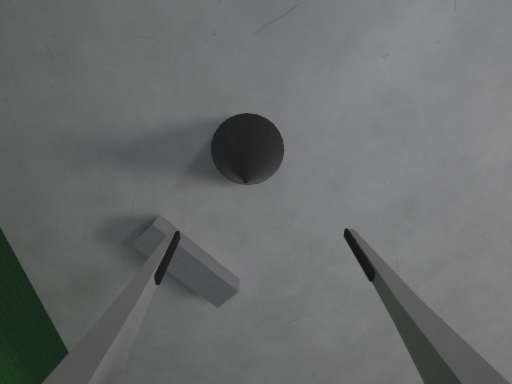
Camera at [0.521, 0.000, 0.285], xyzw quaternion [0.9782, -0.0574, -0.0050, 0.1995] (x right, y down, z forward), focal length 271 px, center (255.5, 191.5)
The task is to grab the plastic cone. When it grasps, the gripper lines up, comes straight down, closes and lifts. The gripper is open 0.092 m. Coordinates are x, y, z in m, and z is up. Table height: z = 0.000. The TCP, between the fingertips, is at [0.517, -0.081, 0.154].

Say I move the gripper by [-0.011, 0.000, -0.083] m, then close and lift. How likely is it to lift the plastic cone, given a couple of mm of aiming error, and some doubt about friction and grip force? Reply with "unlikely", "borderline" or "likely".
unlikely

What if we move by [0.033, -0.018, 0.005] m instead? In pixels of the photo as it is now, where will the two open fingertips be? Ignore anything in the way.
[241, 259] and [403, 257]

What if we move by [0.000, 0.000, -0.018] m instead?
[187, 219] and [334, 217]

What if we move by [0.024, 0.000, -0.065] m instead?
[230, 186] and [348, 184]

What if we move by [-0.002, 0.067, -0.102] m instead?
[189, 96] and [302, 95]

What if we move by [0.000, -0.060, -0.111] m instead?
[219, 226] and [309, 225]

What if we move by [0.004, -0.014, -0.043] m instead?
[204, 217] and [330, 216]

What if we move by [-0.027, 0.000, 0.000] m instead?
[132, 239] and [295, 237]

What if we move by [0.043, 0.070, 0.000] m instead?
[238, 93] and [439, 91]
